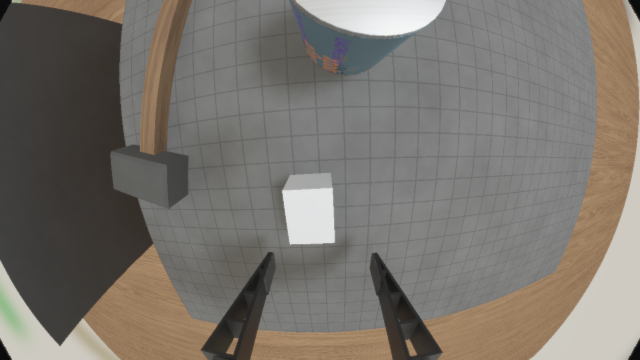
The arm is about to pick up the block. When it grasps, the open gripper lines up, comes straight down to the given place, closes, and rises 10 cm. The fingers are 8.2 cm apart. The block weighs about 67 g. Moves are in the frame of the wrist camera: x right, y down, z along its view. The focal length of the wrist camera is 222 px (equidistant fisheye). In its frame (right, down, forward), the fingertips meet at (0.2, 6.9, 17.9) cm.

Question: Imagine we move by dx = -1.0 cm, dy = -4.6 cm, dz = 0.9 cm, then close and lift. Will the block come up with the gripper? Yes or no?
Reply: Yes
